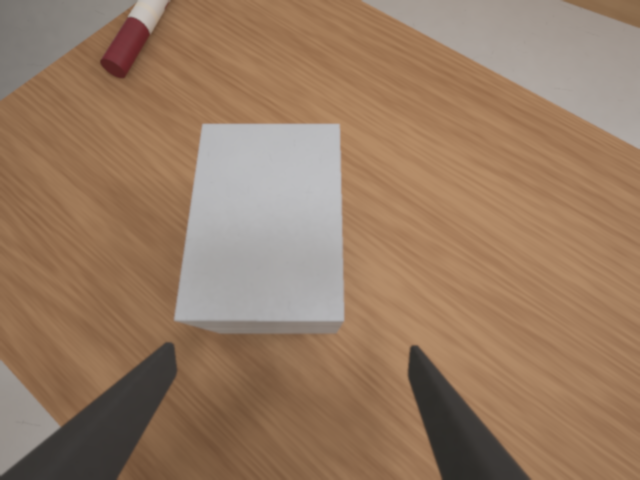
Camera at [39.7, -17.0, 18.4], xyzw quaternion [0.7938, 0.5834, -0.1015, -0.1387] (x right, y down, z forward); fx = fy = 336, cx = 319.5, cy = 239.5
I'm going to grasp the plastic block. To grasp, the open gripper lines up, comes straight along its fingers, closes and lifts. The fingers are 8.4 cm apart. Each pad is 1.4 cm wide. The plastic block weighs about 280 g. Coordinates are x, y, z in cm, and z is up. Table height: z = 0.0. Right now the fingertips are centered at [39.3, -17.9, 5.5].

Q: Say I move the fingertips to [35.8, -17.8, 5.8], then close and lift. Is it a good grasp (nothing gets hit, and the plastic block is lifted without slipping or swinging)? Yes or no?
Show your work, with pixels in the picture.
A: Open fingertips: [162, 264] and [379, 266]
Their height above the table: 5.8 cm
Way in: clear.
The fingers overlap it by 0.7 cm from their tips.
Width at the pads: 6.1 cm
Once gripped, the pads press on it head-on.
Weight: about 280 g
Center of mass: [275, 237]
The pads can hold that.
Answer: Yes
